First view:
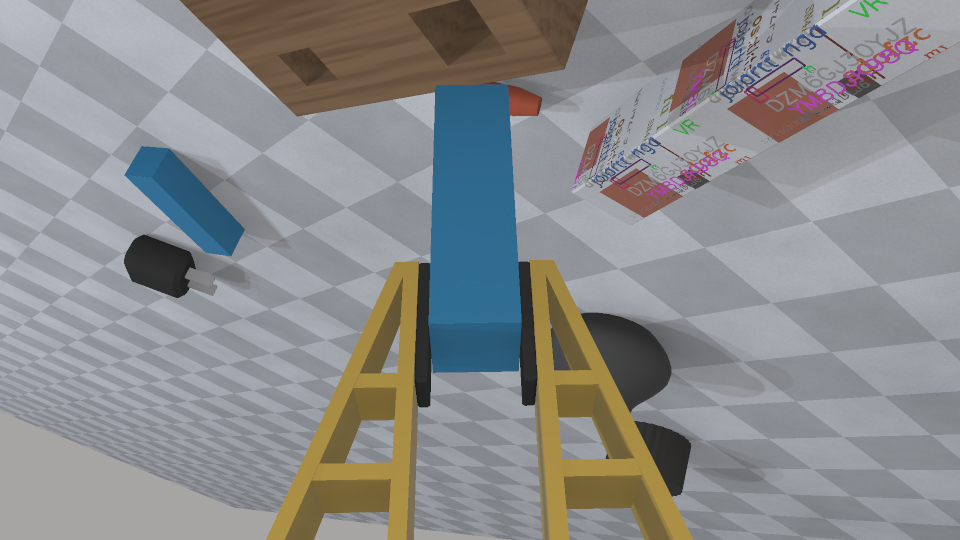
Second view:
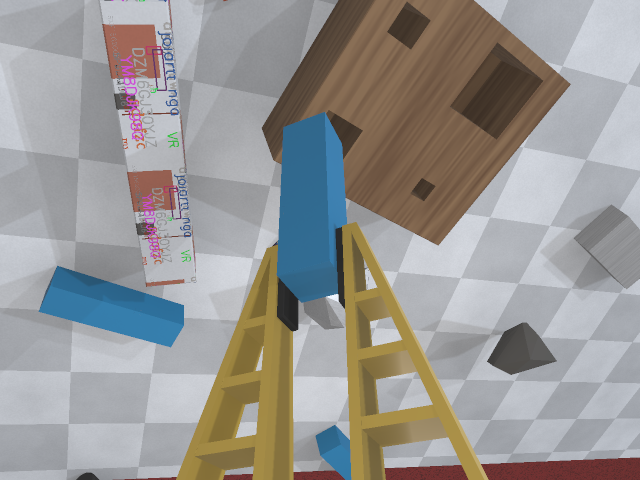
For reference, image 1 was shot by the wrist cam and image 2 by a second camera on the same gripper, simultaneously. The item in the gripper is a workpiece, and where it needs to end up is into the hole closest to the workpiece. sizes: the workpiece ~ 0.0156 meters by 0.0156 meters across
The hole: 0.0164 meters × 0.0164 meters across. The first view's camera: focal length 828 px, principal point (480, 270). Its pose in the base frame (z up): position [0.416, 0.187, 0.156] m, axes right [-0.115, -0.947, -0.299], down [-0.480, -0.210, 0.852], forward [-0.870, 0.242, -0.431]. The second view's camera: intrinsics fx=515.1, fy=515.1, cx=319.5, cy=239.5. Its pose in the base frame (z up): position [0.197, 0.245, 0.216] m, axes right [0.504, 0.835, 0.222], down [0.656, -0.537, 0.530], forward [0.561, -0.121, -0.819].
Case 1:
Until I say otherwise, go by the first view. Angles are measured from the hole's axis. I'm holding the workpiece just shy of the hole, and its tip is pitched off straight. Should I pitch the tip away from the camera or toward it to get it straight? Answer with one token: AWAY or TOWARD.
TOWARD

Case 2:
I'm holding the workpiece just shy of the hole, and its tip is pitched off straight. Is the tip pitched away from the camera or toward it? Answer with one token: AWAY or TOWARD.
AWAY

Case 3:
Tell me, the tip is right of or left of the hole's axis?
Right

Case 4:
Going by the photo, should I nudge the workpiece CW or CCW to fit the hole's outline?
Nudge it 30° CCW.

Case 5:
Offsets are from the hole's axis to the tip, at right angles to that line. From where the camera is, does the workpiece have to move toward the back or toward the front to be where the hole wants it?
front

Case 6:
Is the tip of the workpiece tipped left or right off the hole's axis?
Left

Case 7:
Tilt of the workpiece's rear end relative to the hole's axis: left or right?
Right
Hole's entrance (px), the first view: (457, 33)
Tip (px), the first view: (472, 112)
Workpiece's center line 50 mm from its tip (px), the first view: (474, 292)
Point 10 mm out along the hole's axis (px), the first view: (442, 68)
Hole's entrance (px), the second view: (334, 138)
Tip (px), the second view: (313, 135)
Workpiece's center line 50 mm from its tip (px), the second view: (314, 247)
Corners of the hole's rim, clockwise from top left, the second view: (328, 109), (363, 130), (339, 165), (304, 146)
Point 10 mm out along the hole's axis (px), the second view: (340, 148)
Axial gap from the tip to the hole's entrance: 12 mm
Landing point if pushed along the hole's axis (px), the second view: (306, 124)
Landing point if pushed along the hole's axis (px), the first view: (487, 73)
